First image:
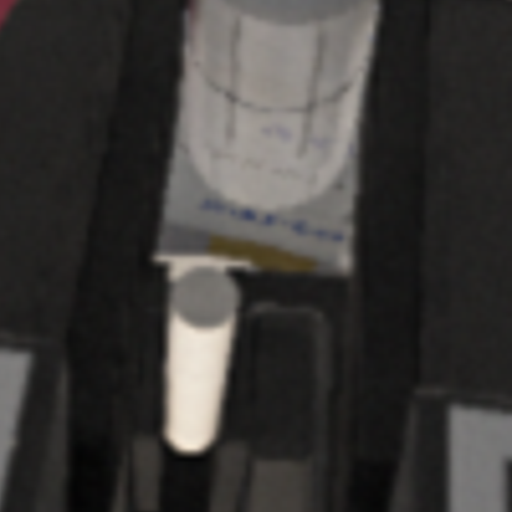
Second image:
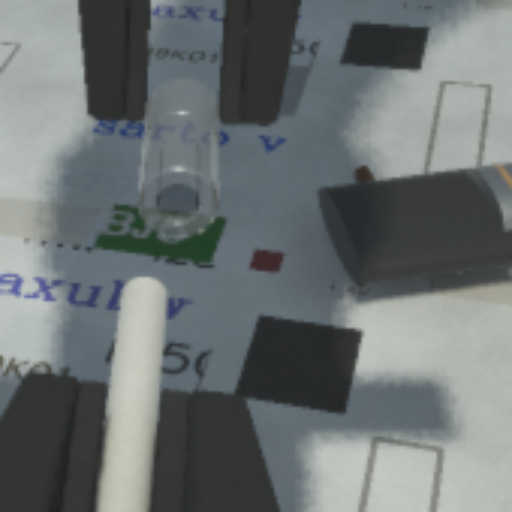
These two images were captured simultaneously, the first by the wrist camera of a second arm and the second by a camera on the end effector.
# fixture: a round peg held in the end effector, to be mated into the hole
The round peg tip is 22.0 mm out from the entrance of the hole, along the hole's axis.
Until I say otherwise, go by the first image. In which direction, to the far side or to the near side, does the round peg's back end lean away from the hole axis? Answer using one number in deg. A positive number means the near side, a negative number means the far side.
-1
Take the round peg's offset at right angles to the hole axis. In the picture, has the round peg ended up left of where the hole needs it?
Yes
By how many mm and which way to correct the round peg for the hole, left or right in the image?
3.0 mm right
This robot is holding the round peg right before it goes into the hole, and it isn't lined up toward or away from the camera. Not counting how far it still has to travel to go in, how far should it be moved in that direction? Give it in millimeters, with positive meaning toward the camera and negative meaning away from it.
-2.7 mm
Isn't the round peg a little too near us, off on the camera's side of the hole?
Yes
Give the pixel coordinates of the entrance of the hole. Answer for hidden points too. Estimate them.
[267, 135]
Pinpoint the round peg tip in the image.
[204, 298]
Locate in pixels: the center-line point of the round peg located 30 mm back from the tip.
[192, 407]
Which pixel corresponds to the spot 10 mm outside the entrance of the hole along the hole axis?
[260, 198]
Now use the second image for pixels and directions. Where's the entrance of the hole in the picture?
[178, 205]
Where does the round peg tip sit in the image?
[144, 295]
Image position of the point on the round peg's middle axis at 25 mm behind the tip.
[124, 481]
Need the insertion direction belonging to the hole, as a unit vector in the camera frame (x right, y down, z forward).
[0.08, -0.63, 0.77]
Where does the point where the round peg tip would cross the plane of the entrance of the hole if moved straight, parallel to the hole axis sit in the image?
[153, 182]
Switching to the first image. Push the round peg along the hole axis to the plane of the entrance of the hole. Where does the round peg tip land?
[211, 173]
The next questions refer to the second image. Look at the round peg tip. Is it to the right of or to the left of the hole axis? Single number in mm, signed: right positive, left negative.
-2.9
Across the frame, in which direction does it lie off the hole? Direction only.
left
